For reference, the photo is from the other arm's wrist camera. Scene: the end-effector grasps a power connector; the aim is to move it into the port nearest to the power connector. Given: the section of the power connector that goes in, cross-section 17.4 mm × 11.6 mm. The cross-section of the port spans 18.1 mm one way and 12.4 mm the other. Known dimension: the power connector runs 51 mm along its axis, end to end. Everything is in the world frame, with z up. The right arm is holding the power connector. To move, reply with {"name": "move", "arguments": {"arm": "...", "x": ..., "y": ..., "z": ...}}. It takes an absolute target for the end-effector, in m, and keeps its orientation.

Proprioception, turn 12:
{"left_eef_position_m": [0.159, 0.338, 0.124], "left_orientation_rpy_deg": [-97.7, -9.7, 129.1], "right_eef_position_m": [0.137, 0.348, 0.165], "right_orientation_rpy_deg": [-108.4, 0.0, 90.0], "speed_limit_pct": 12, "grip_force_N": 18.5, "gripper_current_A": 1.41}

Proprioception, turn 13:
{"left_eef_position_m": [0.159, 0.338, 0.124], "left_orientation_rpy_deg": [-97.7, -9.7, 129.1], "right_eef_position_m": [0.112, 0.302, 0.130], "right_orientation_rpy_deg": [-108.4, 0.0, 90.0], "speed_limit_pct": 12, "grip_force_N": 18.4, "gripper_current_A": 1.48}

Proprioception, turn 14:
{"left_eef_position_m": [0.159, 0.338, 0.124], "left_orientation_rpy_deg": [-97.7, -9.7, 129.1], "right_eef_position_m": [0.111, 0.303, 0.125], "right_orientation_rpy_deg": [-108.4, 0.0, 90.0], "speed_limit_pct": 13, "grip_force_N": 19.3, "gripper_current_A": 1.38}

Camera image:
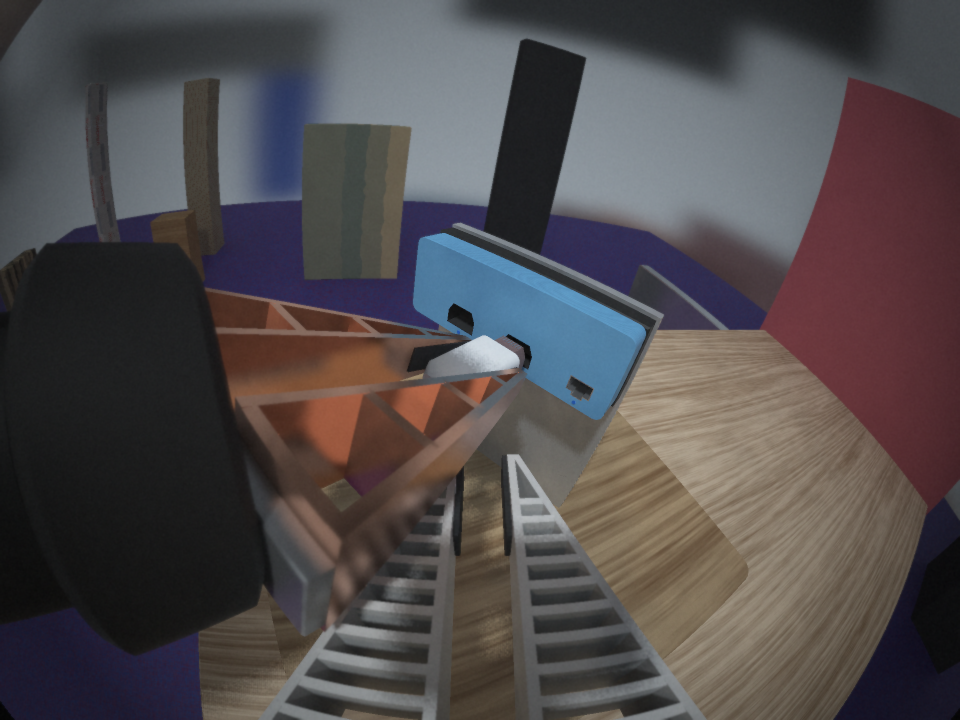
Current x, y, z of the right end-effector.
[0.111, 0.303, 0.125]
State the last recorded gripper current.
1.38 A
